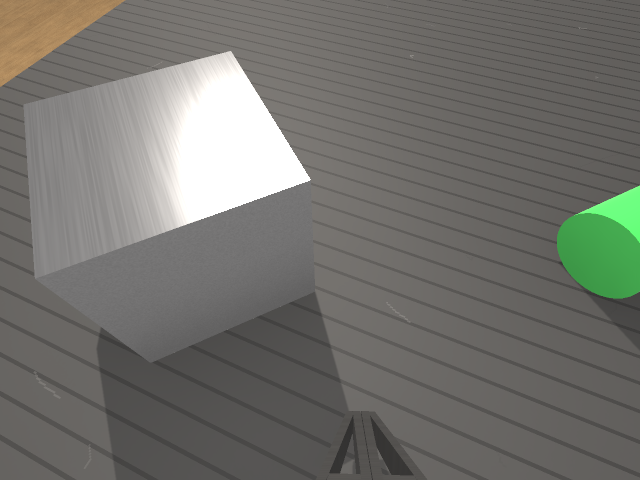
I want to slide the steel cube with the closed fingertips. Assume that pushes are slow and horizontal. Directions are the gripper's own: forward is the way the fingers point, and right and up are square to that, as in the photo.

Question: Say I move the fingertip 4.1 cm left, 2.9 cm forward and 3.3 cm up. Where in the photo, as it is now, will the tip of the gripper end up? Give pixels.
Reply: (236, 277)

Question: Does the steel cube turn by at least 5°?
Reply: No

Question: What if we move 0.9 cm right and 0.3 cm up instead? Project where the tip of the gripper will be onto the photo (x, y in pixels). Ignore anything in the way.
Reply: (393, 411)
